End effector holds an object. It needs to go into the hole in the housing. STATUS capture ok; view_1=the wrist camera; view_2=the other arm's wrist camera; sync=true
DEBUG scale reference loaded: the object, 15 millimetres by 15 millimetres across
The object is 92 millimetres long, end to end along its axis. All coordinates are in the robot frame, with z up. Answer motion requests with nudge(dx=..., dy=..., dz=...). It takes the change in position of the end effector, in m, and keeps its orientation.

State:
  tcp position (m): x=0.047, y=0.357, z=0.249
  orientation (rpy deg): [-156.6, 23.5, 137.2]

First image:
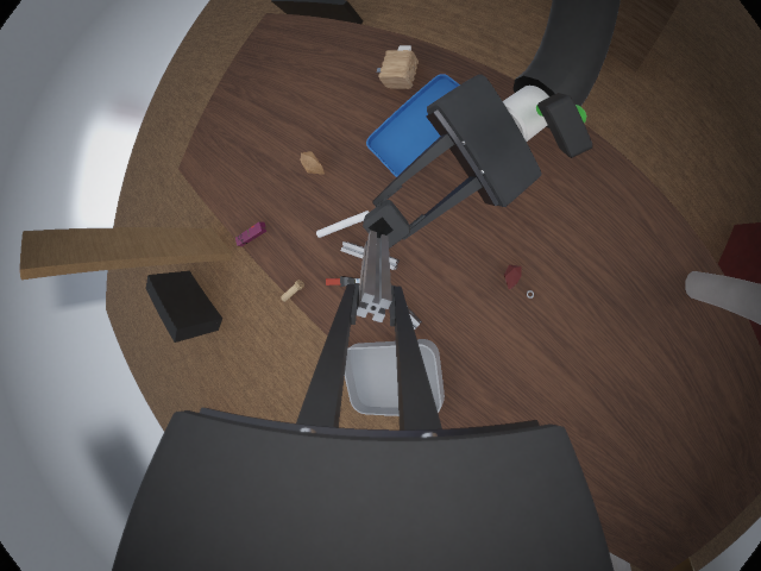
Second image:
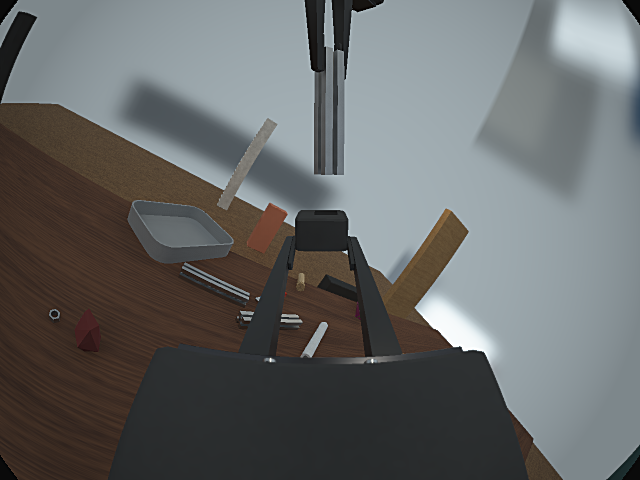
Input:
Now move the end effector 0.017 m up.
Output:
nudge(dx=0.000, dy=0.000, dz=0.017)
